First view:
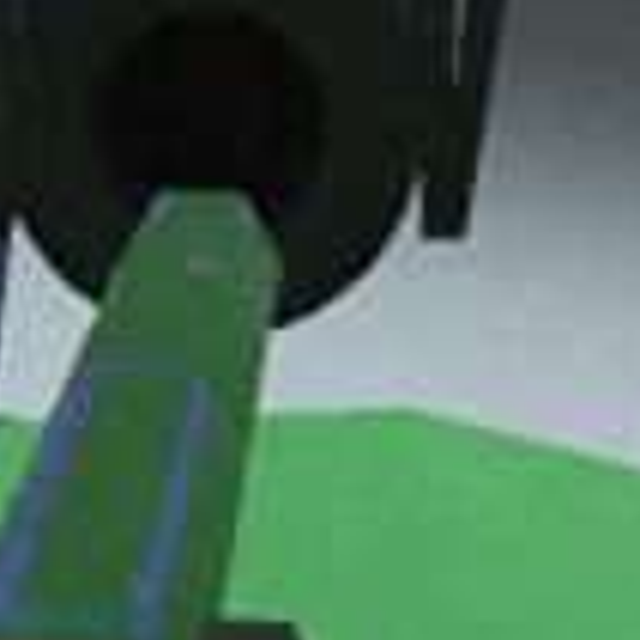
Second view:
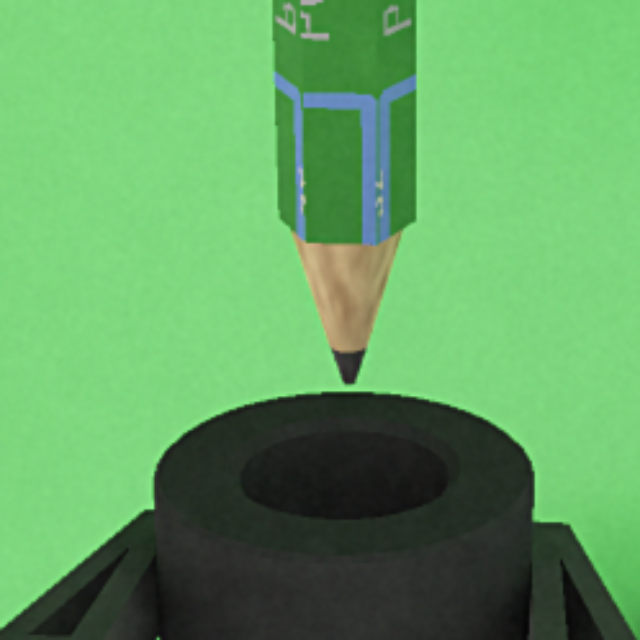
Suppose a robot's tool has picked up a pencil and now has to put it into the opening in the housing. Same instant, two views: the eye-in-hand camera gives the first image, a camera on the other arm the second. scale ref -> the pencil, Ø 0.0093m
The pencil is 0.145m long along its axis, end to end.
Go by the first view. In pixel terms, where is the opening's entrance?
[209, 132]
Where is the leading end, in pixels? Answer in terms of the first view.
[209, 234]
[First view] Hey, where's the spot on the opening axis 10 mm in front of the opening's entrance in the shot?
[202, 167]
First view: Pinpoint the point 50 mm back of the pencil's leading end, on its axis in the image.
[168, 366]
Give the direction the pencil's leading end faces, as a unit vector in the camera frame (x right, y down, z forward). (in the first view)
[0.02, -0.06, 1.00]
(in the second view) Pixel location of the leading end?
[349, 382]
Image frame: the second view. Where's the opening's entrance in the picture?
[345, 465]
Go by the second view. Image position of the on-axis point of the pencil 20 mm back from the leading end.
[345, 117]
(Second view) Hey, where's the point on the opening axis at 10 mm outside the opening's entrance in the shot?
[344, 330]
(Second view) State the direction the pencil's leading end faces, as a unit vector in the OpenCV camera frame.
[-0.01, 0.91, 0.42]
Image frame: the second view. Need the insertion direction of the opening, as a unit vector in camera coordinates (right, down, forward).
[-0.02, 0.95, 0.32]
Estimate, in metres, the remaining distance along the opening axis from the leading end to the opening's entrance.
0.0039 m
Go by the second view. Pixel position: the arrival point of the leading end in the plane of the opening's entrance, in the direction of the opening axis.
[349, 432]
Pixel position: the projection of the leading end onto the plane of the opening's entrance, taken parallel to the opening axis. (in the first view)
[212, 220]
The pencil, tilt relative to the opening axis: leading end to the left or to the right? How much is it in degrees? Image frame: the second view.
right, 1°
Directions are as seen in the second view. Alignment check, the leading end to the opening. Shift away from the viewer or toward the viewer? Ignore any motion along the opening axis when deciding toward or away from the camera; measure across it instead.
toward
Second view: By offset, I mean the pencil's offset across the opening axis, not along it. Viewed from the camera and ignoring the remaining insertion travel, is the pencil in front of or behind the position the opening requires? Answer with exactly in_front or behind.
behind
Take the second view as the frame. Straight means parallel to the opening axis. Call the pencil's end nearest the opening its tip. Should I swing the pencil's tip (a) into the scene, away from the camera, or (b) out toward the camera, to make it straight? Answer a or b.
b
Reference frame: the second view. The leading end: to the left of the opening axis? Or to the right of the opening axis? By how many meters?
right, 0.0003 m
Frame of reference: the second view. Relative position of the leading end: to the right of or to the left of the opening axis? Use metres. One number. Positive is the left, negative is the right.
-0.0003
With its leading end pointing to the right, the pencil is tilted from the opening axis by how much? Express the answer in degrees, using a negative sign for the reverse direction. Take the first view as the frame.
0
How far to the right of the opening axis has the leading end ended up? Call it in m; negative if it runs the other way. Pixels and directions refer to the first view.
0.0002
